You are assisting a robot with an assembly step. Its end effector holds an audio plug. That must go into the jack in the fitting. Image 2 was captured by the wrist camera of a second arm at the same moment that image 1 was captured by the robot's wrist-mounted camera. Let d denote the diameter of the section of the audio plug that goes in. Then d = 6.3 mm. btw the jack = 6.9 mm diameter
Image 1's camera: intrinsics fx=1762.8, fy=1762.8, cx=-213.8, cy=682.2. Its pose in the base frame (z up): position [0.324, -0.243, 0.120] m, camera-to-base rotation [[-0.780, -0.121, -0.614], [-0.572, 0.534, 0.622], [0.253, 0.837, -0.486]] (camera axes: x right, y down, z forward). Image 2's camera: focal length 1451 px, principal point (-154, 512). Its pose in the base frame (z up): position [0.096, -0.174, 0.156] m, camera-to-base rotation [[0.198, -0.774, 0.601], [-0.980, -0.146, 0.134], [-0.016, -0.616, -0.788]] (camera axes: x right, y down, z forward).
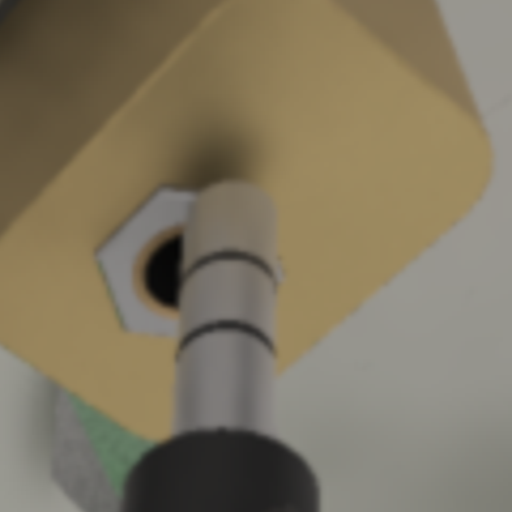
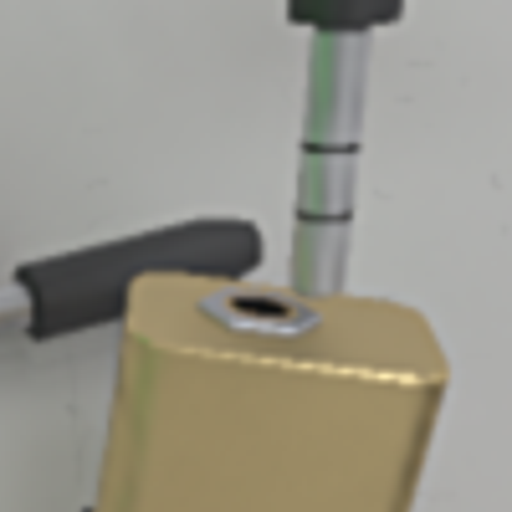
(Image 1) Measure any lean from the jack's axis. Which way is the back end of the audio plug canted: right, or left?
It's canted left.
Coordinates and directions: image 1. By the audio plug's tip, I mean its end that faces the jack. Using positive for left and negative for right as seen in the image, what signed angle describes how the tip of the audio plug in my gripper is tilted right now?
-7°
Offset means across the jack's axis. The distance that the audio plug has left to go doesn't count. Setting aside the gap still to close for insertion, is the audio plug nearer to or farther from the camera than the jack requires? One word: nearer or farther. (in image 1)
nearer
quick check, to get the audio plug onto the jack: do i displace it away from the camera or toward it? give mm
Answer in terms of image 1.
away from the camera, 5.3 mm
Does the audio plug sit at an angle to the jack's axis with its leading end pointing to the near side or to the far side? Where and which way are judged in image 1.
Near side
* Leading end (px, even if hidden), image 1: (231, 211)
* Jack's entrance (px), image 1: (189, 272)
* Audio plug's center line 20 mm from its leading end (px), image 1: (223, 394)
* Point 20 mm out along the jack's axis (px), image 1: (213, 439)
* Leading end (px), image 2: (316, 294)
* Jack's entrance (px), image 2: (260, 307)
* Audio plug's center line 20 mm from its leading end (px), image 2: (333, 116)
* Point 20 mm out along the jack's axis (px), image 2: (297, 132)
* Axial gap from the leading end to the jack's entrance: 1.6 mm
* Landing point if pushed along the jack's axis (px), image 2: (312, 307)
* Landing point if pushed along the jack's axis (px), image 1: (229, 199)
